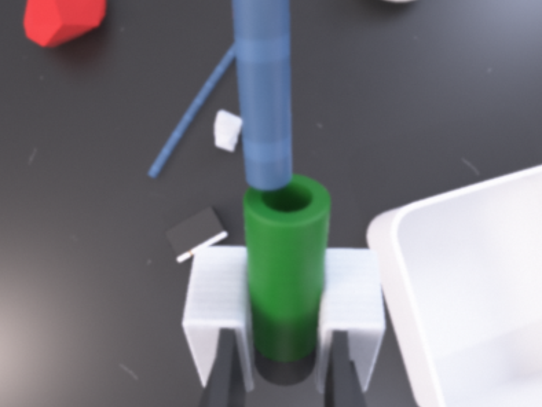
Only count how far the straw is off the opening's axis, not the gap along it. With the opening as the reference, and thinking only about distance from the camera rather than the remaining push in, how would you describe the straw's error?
Further from the camera than the target

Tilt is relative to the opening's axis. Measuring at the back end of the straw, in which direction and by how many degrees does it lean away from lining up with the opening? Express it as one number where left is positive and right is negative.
+2°

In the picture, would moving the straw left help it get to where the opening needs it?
No
